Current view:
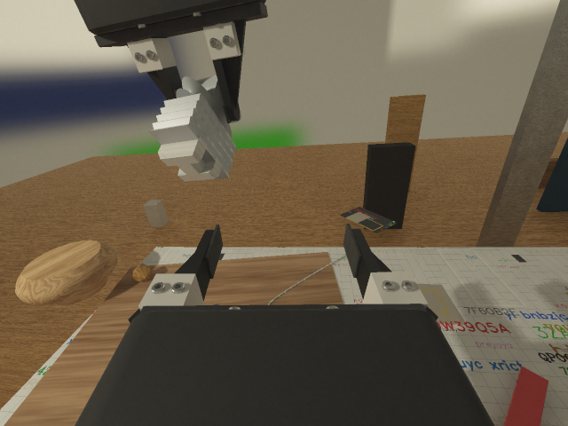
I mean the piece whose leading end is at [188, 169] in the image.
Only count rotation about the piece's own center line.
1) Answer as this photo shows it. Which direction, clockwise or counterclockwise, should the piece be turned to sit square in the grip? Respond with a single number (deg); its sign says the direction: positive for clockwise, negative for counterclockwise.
7

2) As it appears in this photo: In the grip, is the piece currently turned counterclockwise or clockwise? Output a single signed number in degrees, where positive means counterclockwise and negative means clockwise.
7
